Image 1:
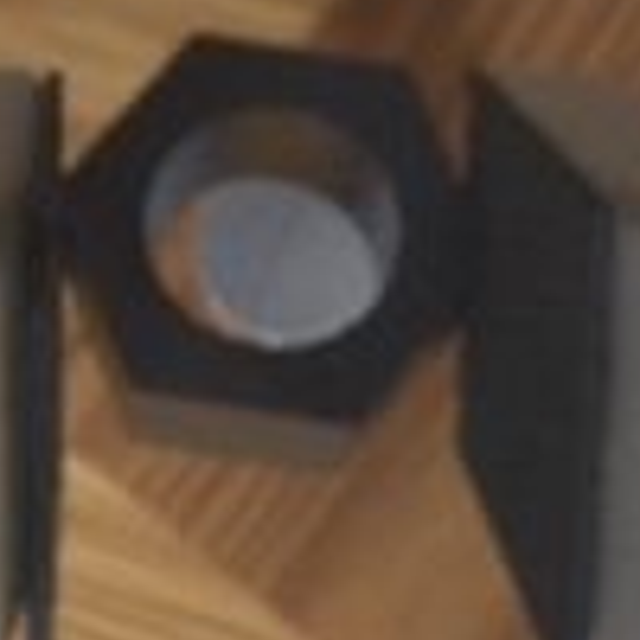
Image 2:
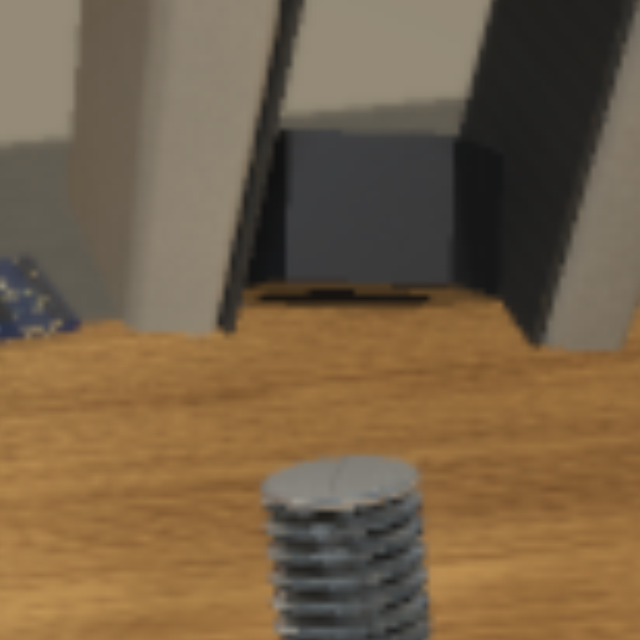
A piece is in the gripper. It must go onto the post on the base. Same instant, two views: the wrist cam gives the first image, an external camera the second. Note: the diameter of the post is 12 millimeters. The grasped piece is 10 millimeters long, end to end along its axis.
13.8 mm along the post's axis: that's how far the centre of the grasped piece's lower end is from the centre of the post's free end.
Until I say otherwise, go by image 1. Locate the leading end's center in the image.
(261, 289)

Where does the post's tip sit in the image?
(288, 246)

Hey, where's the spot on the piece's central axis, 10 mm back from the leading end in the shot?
(273, 225)

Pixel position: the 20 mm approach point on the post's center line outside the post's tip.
(236, 211)

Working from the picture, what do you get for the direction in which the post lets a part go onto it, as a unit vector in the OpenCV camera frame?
[0.20, 0.07, 0.98]

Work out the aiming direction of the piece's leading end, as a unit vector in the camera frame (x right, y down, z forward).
[0.00, 0.31, 0.95]

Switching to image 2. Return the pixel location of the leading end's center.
(343, 298)

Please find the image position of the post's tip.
(339, 476)

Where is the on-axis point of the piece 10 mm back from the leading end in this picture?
(348, 153)

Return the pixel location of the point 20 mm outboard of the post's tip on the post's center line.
(315, 203)

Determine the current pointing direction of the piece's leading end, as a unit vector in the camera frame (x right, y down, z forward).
[-0.02, 0.99, 0.10]

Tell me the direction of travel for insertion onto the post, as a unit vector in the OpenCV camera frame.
[0.11, 0.92, 0.38]

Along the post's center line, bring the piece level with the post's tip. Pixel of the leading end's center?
(359, 487)

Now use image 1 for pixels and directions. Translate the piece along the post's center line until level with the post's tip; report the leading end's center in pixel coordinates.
(294, 305)

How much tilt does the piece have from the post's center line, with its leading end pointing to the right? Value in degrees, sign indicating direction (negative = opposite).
-11

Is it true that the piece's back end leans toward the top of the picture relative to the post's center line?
Yes

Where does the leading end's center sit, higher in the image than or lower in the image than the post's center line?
Lower

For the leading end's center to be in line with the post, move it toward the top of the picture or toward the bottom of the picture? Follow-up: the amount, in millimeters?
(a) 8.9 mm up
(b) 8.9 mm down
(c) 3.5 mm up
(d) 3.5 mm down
c
